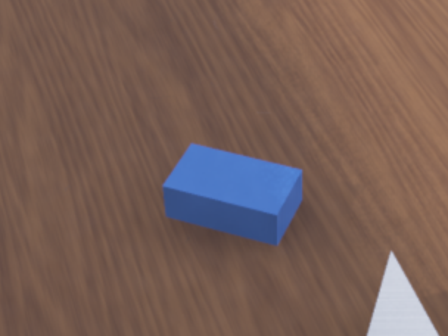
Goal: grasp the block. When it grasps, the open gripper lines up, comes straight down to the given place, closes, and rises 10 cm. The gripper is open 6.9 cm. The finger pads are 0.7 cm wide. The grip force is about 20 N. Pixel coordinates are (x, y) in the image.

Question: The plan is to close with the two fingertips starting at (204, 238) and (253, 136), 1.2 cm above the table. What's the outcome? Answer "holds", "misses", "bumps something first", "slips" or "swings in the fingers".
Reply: holds
